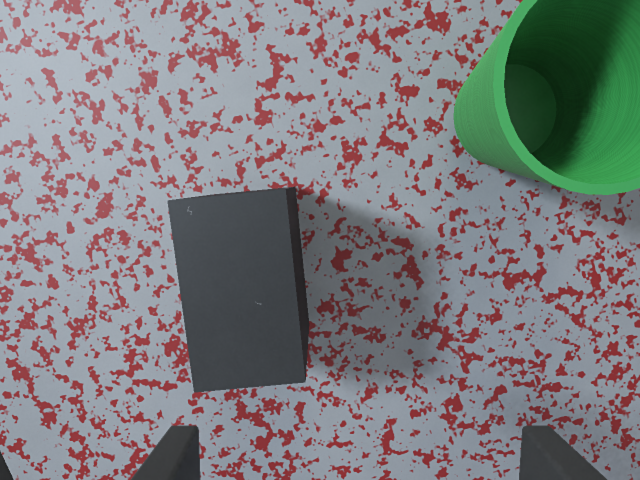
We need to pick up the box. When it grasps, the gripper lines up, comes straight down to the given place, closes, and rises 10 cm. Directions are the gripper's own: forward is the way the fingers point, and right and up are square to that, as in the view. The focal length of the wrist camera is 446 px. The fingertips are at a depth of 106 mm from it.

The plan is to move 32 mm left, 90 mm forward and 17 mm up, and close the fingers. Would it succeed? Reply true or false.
true

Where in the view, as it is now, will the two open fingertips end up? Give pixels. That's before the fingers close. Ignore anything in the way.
[177, 293] and [354, 293]

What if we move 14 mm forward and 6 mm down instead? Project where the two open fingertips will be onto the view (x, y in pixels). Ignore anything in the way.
[214, 443] and [495, 443]

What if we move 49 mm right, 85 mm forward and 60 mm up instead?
[368, 192] and [554, 192]
